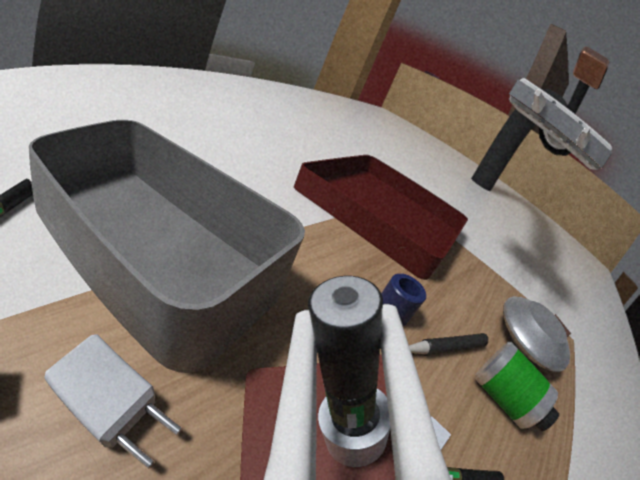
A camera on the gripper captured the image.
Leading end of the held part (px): [352, 407]
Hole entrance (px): [355, 414]
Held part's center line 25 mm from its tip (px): [349, 367]
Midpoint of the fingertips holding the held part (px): [346, 315]
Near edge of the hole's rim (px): [356, 437]
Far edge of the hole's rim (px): [354, 393]
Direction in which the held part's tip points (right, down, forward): [0.10, 0.81, 0.57]
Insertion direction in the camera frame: [0.10, 0.80, 0.59]
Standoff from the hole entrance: 5 mm
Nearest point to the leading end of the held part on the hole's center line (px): [355, 409]
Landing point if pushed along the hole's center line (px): [352, 413]

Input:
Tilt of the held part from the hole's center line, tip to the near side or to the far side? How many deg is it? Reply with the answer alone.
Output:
1 degree to the near side

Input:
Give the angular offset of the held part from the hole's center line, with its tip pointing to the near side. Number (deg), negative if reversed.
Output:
1

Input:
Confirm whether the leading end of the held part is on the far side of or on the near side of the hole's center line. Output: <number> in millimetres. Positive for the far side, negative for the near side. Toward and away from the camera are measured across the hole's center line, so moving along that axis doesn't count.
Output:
1

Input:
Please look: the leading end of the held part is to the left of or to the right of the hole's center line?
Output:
Left

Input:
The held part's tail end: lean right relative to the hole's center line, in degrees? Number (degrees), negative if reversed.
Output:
0
